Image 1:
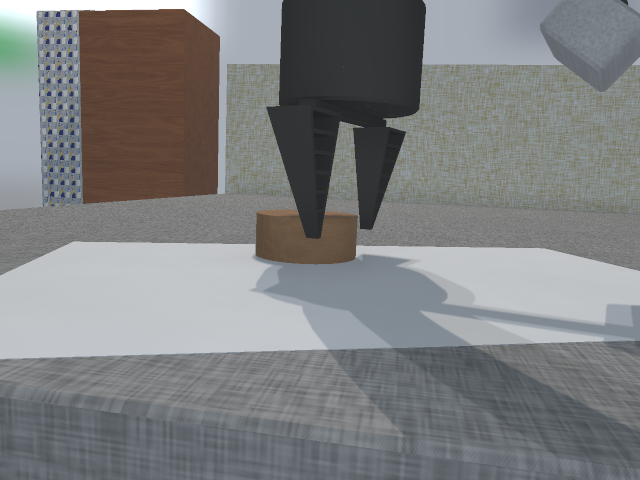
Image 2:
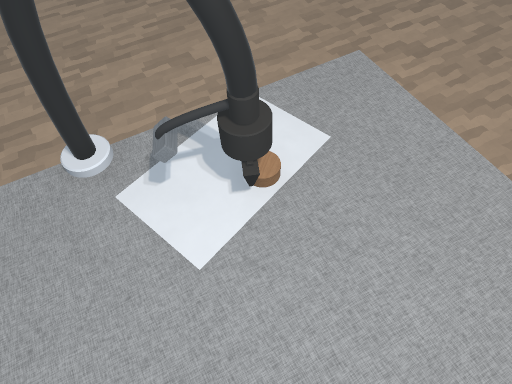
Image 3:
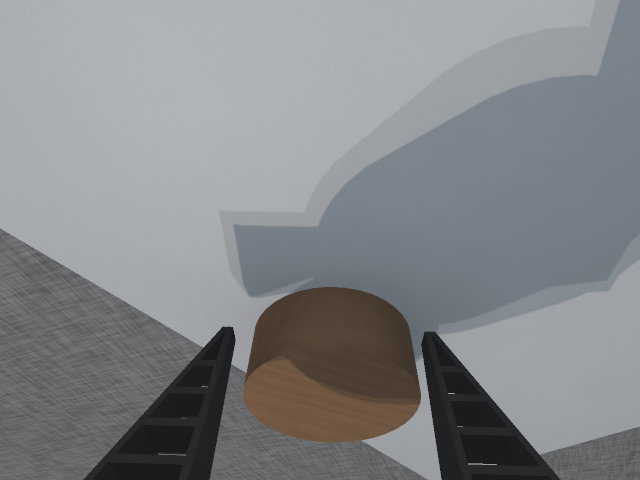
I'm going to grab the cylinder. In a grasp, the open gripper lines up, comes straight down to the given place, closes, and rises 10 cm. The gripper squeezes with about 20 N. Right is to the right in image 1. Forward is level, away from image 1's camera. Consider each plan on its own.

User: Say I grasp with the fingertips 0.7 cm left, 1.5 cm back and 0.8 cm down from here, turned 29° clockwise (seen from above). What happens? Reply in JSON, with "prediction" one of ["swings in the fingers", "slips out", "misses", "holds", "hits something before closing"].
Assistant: {"prediction": "slips out"}

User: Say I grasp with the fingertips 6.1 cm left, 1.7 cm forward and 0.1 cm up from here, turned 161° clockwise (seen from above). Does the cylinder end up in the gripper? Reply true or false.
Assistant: false

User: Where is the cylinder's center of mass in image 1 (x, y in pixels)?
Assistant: (306, 234)
